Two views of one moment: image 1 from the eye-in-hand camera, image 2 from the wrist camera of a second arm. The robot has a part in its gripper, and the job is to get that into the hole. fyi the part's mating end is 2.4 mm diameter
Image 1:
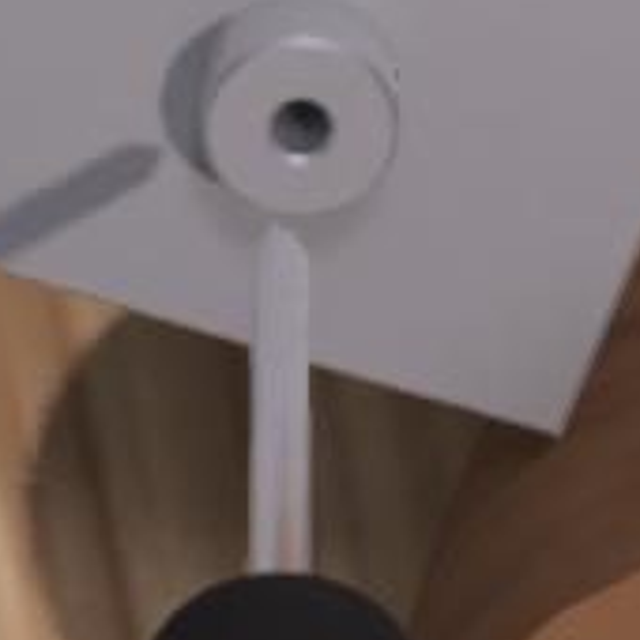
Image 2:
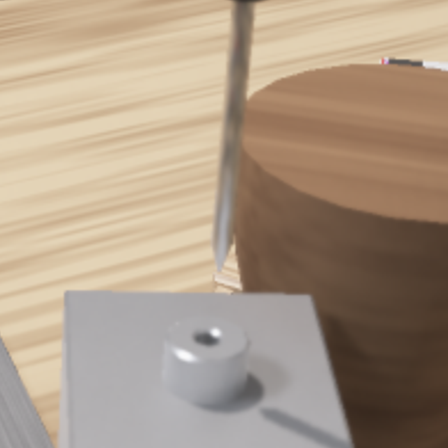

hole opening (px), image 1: (300, 131)
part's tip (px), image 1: (279, 223)
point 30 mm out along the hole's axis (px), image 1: (306, 452)
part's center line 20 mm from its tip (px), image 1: (279, 451)
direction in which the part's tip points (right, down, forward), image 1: [-0.01, -0.38, 0.93]
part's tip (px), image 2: (219, 270)
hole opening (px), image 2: (207, 337)
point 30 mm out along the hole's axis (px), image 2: (228, 105)
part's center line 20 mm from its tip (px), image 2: (233, 112)
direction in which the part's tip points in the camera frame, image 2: [0.00, 0.86, 0.51]
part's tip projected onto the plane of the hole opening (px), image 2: (212, 341)
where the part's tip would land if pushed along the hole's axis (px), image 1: (279, 133)
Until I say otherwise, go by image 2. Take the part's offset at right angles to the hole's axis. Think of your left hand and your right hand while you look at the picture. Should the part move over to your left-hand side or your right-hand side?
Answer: It should move over to the left-hand side.
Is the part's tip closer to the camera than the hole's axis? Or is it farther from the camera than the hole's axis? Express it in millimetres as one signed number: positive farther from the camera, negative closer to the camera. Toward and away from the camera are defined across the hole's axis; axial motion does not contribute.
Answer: -0.9
